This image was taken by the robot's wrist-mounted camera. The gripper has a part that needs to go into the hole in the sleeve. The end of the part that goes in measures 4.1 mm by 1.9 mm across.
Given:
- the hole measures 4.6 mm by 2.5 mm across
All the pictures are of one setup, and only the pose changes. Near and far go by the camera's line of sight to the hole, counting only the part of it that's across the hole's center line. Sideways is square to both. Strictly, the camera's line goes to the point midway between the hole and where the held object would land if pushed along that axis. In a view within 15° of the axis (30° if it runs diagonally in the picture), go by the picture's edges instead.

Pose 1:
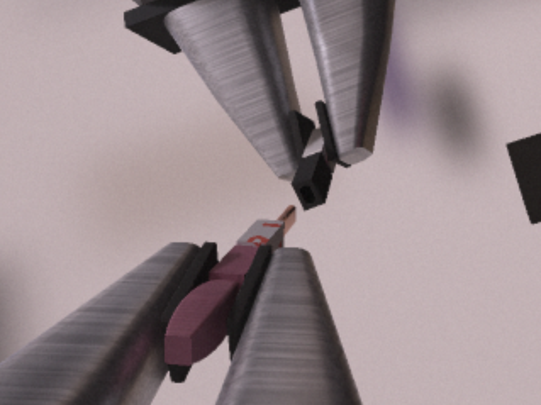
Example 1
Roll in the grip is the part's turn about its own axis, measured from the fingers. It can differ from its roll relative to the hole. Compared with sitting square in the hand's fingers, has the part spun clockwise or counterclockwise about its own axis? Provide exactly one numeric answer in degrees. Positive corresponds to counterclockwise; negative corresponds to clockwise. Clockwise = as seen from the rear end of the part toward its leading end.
0

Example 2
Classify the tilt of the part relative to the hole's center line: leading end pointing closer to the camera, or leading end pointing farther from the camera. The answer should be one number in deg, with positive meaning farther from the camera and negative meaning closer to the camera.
6

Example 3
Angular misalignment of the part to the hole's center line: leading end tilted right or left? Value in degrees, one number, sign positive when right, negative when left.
10

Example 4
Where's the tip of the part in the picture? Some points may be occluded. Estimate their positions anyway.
(291, 214)

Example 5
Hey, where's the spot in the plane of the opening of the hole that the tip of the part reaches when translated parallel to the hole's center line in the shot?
(297, 198)

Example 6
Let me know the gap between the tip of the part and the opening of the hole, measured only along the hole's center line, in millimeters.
6.3 mm

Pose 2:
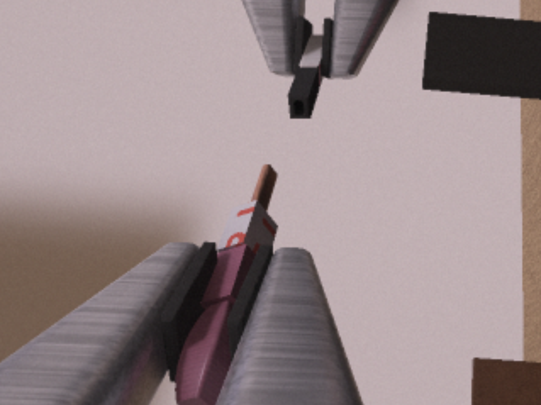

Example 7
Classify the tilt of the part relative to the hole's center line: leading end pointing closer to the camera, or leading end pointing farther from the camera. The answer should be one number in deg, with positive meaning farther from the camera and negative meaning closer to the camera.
-1

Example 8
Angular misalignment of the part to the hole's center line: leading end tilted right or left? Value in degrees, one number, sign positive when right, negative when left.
-2

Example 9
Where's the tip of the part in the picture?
(270, 170)

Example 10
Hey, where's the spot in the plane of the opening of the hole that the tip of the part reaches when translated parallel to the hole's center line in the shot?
(296, 97)

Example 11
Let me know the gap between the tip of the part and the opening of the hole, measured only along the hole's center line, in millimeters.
25.9 mm

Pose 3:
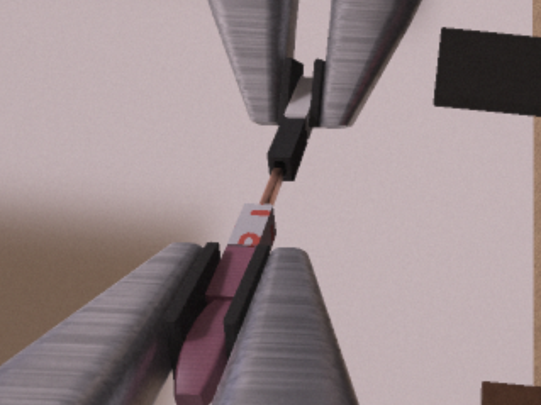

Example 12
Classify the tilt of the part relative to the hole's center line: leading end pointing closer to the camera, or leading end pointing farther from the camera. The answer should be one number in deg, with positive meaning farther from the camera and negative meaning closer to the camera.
0

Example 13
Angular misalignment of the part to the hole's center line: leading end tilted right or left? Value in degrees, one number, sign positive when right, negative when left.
0

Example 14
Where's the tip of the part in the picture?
(278, 174)

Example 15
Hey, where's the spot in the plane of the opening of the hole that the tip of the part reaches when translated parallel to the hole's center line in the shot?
(280, 169)

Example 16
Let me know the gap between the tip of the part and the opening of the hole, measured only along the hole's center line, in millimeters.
1.6 mm

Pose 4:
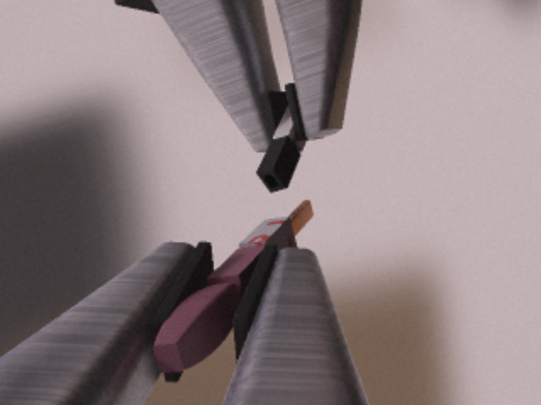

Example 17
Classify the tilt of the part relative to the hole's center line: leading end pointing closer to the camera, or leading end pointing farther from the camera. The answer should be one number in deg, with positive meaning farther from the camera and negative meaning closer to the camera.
16

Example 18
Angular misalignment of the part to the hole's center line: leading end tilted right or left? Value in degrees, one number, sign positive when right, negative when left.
15

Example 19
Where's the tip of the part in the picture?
(308, 208)

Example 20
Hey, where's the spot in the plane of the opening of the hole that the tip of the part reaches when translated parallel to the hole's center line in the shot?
(328, 149)

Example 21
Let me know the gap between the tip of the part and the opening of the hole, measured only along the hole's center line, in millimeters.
19.2 mm

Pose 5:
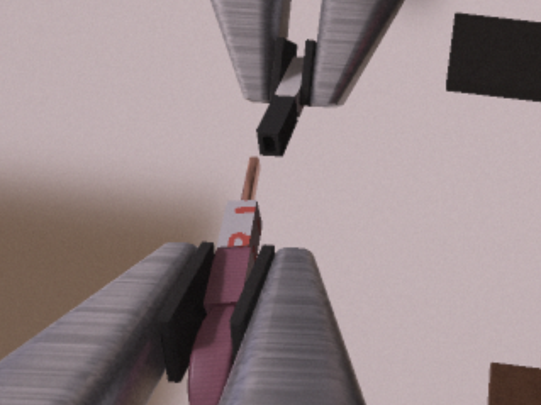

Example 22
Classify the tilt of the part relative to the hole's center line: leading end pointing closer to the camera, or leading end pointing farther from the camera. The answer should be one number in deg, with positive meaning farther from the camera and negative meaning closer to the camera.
-2

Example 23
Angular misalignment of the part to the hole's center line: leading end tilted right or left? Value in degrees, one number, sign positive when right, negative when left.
-11

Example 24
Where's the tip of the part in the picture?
(255, 162)

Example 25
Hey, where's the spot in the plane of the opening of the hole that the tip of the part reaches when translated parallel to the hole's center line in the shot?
(267, 136)

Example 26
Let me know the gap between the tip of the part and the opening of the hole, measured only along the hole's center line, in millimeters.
8.3 mm

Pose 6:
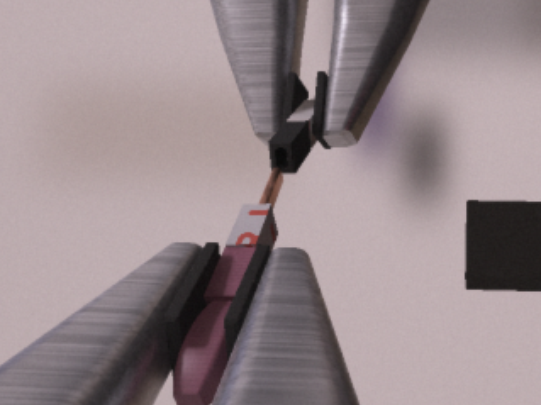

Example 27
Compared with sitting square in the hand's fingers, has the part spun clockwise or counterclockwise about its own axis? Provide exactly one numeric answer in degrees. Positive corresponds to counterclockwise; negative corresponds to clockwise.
5

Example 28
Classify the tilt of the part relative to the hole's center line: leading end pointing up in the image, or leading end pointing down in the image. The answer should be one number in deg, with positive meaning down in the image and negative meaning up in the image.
-18

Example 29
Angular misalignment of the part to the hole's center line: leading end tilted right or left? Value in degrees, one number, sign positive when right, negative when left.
0

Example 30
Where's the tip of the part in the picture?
(278, 174)

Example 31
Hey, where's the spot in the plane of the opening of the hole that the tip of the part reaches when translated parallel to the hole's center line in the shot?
(279, 173)

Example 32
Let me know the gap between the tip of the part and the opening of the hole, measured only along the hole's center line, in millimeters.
0.8 mm

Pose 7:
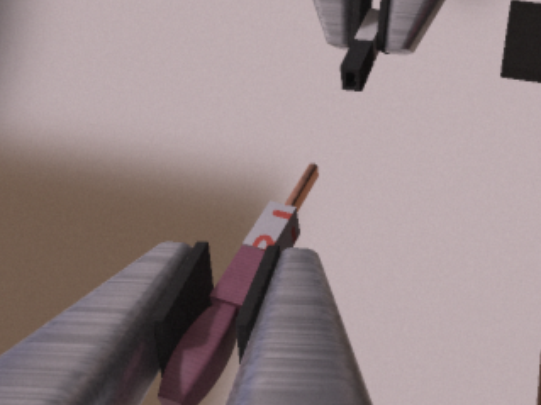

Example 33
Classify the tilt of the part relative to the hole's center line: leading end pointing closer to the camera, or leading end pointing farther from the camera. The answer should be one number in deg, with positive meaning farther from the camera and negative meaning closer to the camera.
-6

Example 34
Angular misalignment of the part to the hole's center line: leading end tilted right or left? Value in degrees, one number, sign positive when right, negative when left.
6

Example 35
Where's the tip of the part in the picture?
(314, 169)

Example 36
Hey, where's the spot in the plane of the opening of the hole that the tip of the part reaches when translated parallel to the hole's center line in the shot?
(353, 84)

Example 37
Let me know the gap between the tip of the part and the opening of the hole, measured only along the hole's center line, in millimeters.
29.9 mm

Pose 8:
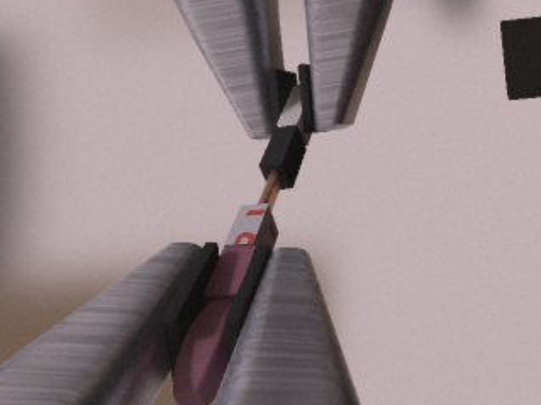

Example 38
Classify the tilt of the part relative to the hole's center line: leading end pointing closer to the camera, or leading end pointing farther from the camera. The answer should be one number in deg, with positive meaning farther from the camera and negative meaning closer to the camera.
1

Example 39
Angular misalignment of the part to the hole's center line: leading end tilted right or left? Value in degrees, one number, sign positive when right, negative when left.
0

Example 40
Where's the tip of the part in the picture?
(277, 175)

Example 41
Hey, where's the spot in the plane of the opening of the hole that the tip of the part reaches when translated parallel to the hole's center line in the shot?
(277, 174)

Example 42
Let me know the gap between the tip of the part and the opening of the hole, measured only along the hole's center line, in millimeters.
0.2 mm
